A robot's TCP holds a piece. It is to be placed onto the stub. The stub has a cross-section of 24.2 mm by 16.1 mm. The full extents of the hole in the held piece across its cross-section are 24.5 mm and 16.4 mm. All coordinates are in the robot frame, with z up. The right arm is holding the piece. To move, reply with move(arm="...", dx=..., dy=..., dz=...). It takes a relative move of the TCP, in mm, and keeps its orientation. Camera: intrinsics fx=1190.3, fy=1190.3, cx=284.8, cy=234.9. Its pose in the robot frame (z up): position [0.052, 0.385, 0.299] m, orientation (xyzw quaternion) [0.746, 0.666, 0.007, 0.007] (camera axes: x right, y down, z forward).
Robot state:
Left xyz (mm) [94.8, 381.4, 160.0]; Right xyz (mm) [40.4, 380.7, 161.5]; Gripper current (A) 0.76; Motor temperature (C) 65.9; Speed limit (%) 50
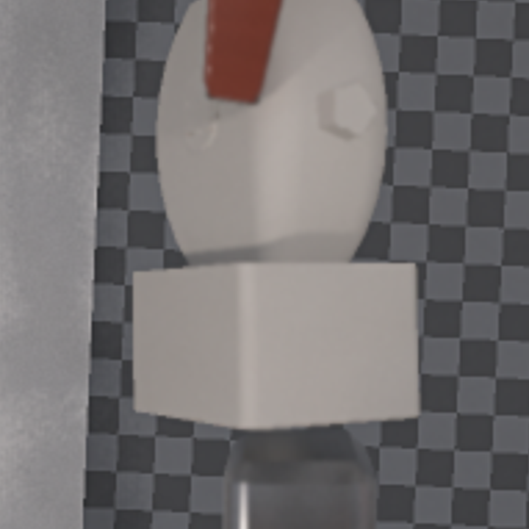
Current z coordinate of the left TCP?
160.0 mm
